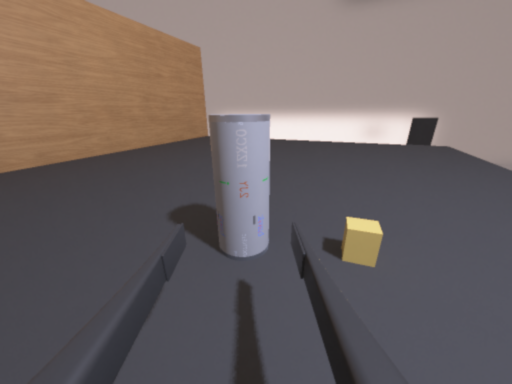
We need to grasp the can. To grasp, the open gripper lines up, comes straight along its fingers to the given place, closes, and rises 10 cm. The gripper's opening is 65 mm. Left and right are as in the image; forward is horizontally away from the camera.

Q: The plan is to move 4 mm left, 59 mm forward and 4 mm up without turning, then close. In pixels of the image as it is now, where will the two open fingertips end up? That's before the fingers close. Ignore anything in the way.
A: (200, 192) and (275, 191)

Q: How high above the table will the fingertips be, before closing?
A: 71 mm

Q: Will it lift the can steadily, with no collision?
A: No

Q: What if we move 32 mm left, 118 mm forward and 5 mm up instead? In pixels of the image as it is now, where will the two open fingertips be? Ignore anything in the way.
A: (189, 173) and (246, 172)

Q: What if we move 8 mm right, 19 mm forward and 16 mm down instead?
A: (207, 238) and (296, 236)

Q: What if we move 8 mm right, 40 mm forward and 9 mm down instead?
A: (212, 216) and (293, 215)

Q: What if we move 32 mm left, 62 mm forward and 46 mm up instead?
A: (161, 142) and (242, 142)
